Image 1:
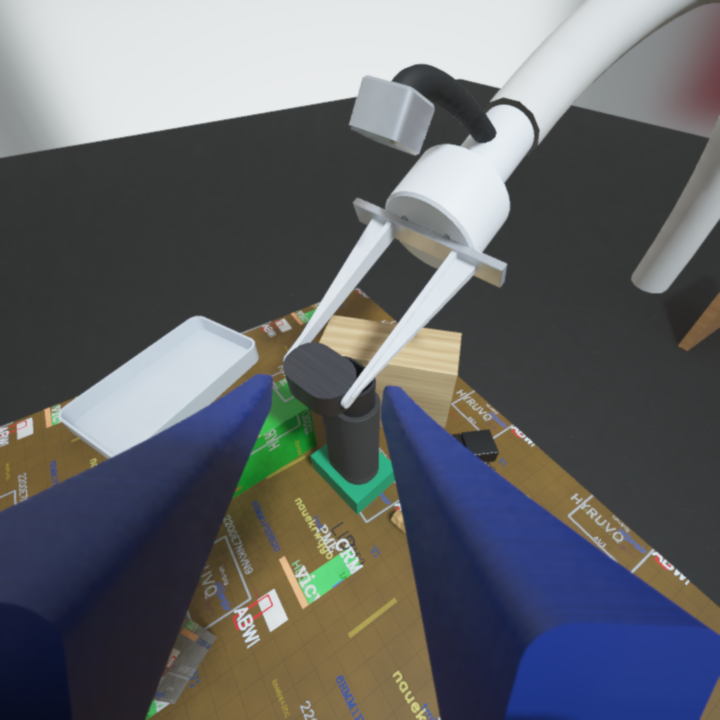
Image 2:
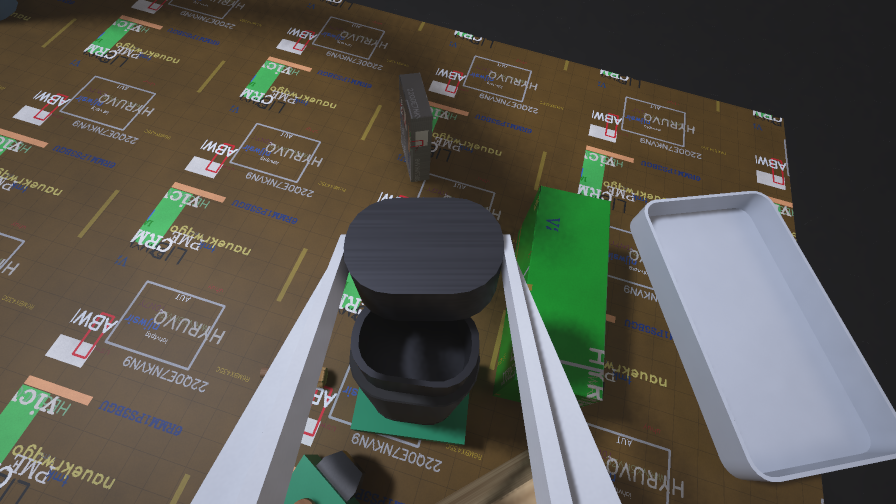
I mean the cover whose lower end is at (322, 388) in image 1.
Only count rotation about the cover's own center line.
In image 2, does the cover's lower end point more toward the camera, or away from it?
away
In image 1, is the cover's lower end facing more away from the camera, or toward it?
away
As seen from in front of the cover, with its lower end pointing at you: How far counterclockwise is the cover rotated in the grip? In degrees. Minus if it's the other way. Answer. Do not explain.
0.0
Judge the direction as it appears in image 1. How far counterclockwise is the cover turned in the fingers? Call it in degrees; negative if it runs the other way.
0.0
